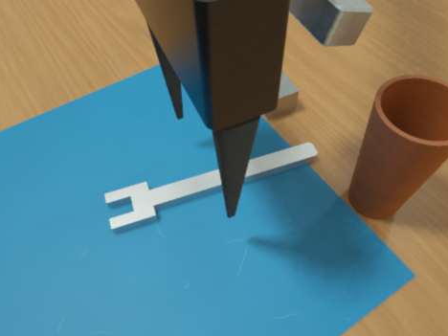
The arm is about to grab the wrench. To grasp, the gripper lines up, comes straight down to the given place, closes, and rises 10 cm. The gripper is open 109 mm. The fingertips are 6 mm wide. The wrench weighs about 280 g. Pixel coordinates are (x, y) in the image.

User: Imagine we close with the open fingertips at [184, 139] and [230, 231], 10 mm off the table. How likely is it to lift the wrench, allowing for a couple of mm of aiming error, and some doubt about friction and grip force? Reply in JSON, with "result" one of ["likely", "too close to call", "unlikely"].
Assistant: {"result": "too close to call"}
